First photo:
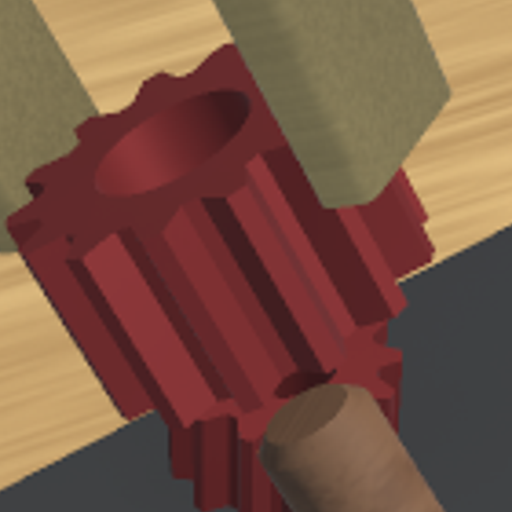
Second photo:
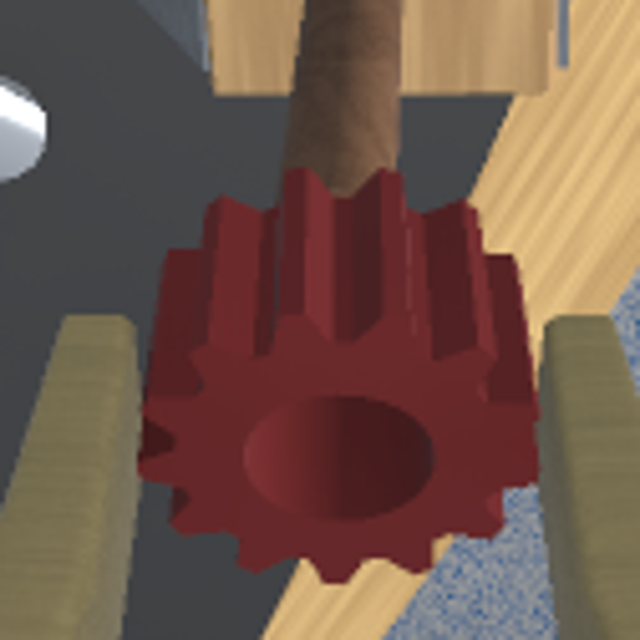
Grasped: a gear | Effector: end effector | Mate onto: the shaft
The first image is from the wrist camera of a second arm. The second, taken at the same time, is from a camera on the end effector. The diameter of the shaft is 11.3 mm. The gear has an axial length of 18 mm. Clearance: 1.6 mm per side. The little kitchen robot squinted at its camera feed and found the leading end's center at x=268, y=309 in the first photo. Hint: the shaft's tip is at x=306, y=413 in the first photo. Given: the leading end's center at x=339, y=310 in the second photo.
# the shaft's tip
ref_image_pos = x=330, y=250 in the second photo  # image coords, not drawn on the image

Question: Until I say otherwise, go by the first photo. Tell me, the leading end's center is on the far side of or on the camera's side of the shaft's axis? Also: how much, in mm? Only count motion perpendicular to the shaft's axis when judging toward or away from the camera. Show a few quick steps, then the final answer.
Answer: The first photo: leading end at x=268, y=309, shaft at x=306, y=413
The second photo: leading end at x=339, y=310, shaft at x=330, y=250
Let g be the gap along the axis, d the offset away from the first photo's camera, and s the offset to the right in the first photo
s ≈ 2.1 mm
In the first photo it looks 9.1 mm out along the axis: 0.9 g + 0.44 d = 9.1
In the second photo it looks 5.1 mm out along the axis: 0.64 g - 0.48 d - 0.6 s = 5.1
Solving: g = 10.0 mm, d = 0.1 mm
Answer: 0.1 mm to the far side

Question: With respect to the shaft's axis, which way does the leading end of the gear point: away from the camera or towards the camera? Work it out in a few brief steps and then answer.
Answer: Leading end at x=268, y=309
10 mm back along its center line: x=214, y=215
If it were straight, that would be at x=209, y=216
The difference has a component of 1.7 px towards the camera
At about 4.39 px/mm, that's 1.7 / 4.39 = 0.4 mm
Its back end leans asin(0.4 / 10) = 2° that way, so its leading end points away from the camera
Answer: away

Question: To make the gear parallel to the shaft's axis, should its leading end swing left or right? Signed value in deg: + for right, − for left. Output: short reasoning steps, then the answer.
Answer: Leading end at x=268, y=309
10 mm back along its center line: x=214, y=215
If it were straight, that would be at x=209, y=216
The difference has a component of 4.6 px right
At about 12.02 px/mm, that's 4.6 / 12.02 = 0.4 mm
Its back end leans asin(0.4 / 10) = 2° that way, so its leading end points left
Answer: 2
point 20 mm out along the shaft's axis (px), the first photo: x=189, y=231
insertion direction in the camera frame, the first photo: [0.49, 0.73, 0.47]
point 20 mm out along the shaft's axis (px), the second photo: x=316, y=406
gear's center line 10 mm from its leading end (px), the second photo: x=339, y=392
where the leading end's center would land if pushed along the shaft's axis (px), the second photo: x=345, y=237
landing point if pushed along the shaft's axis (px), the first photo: x=326, y=399

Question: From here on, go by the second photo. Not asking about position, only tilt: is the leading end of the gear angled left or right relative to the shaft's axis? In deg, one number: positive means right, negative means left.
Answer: -3

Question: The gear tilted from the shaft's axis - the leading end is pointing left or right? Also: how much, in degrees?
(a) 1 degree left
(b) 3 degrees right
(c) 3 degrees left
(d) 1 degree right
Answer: c
